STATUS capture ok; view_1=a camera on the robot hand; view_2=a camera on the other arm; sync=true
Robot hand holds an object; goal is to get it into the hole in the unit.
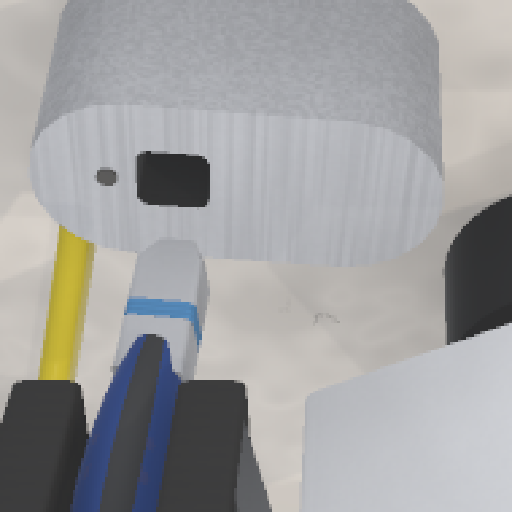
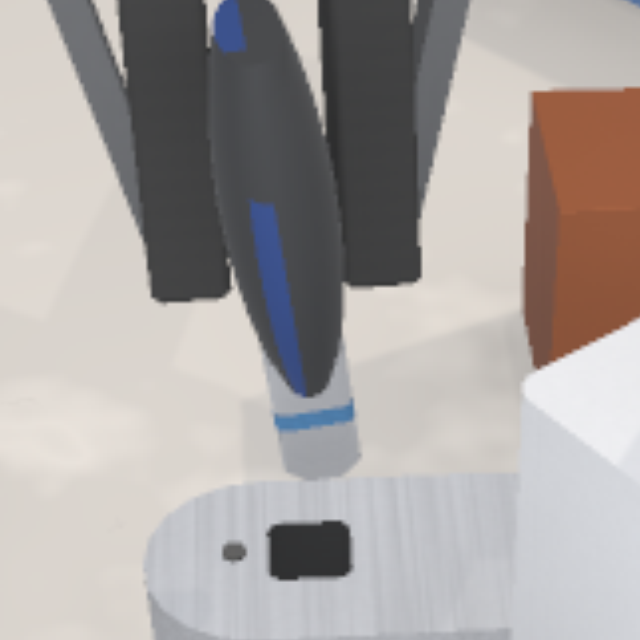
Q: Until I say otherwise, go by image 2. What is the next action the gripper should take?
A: Swing the object's back end 5 degrees right and 8 degrees away from the camera, pivoting on its leading end. Roll it 5 degrees clockwise, as seen from its back end. Shift the object 1.4 mm left. Then slide it straight in.
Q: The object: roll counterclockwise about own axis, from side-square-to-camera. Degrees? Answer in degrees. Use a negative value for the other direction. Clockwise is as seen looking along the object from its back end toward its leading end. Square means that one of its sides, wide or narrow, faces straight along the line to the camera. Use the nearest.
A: 1
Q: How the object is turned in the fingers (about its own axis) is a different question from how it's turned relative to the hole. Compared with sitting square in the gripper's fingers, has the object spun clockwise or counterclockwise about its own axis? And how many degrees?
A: 0 degrees
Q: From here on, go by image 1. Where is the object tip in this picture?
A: (179, 250)
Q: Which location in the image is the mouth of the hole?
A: (173, 180)
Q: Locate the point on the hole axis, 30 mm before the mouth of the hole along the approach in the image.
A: (139, 431)
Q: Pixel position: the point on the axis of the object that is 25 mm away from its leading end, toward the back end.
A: (129, 493)
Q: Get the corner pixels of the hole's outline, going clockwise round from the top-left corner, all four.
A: (134, 150), (209, 155), (209, 209), (137, 203)
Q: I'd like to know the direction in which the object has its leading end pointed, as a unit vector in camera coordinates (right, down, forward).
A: [0.10, -0.87, 0.49]
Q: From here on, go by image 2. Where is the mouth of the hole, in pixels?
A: (309, 550)
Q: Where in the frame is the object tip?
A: (322, 462)
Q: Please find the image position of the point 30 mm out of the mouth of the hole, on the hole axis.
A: (291, 244)
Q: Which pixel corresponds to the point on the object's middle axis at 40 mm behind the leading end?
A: (251, 44)
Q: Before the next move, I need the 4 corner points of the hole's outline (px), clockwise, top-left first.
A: (266, 524), (349, 520), (353, 576), (268, 580)
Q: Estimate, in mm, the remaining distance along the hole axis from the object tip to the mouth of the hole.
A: 9.3 mm
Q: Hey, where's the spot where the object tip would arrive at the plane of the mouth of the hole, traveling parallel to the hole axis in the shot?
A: (326, 547)
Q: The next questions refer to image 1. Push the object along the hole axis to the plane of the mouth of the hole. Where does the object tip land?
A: (188, 180)
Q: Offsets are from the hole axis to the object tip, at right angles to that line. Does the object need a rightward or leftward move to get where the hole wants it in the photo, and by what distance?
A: Leftward, 1.4 mm
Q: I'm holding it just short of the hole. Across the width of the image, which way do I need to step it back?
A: To the left.
